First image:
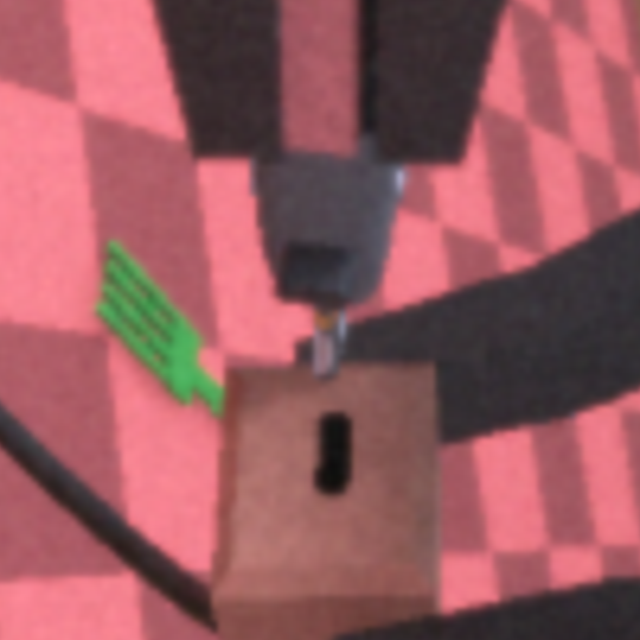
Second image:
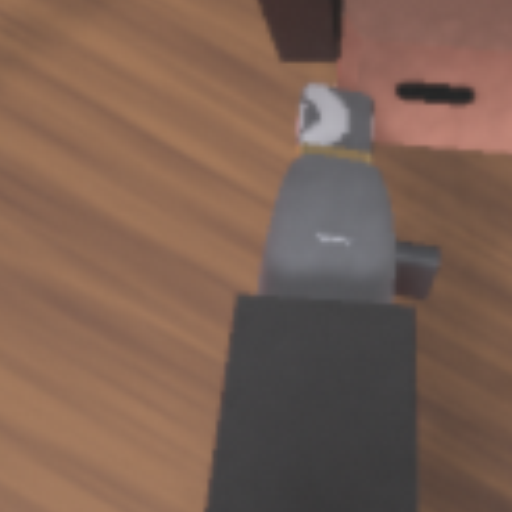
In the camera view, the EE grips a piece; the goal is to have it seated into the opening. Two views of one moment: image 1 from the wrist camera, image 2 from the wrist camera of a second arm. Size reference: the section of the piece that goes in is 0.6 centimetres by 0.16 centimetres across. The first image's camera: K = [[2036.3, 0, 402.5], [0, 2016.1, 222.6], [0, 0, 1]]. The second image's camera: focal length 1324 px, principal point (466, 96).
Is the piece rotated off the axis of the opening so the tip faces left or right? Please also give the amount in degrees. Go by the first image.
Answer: left, 4 deg
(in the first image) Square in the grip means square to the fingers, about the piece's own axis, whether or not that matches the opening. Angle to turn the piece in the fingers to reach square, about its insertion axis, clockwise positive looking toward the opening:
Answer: -7°
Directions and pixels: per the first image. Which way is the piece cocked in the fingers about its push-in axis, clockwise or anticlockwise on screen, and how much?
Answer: clockwise, 7°
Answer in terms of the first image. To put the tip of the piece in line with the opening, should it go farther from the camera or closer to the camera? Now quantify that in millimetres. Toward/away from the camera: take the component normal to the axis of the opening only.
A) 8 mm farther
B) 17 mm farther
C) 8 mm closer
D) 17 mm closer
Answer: C
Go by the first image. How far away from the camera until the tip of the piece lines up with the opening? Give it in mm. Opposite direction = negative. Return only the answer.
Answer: -8
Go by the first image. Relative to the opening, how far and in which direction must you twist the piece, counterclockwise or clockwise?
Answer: Twist it 7° counterclockwise.
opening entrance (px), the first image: (333, 453)
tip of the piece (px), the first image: (329, 347)
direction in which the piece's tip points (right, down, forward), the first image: [-0.03, 0.59, 0.81]
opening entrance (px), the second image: (435, 93)
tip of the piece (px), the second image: (338, 96)
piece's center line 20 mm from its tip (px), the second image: (325, 284)
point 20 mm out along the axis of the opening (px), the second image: (436, 291)
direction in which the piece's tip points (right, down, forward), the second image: [-0.03, -0.66, 0.75]
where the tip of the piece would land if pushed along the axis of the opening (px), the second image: (338, 88)
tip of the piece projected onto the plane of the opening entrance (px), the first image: (330, 354)
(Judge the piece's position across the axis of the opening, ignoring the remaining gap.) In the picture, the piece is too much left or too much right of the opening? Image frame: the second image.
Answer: Too much left
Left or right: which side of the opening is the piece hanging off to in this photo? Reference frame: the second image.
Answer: left
